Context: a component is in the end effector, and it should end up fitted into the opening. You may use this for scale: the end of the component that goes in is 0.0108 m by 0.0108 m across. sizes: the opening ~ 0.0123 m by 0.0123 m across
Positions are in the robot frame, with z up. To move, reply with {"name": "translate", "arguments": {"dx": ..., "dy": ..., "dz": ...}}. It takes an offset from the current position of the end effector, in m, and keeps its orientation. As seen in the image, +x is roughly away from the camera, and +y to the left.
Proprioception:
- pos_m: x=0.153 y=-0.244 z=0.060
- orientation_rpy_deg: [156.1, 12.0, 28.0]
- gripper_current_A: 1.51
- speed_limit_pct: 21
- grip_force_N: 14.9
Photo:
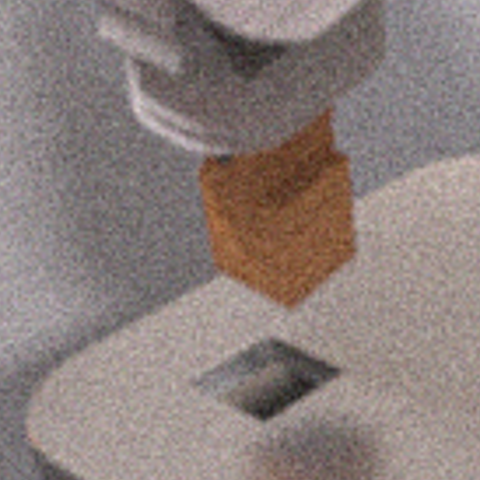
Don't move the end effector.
{"name": "translate", "arguments": {"dx": 0.000, "dy": 0.000, "dz": 0.000}}
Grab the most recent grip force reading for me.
14.9 N
